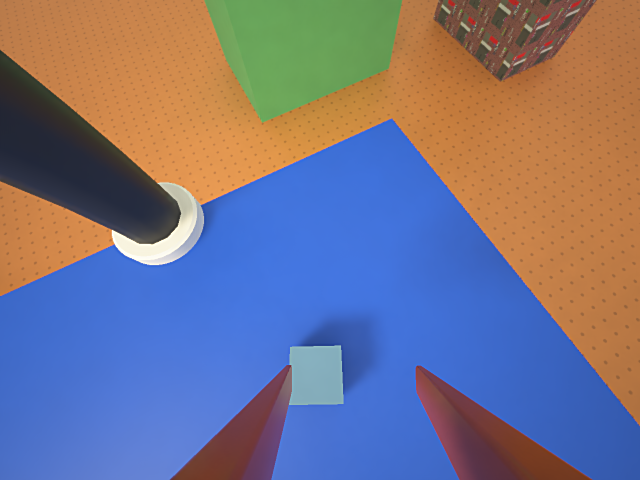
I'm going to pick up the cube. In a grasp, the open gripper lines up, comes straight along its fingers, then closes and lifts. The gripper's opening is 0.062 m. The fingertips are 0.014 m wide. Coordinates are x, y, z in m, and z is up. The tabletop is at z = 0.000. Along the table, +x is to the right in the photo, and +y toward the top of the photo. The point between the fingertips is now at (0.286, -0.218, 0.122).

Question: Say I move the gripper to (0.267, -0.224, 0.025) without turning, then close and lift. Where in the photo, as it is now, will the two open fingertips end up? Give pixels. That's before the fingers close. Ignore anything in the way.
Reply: (285, 376) and (361, 376)

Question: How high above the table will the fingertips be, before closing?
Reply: 0.025 m

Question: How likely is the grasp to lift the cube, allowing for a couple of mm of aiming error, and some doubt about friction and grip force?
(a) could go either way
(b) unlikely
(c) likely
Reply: c
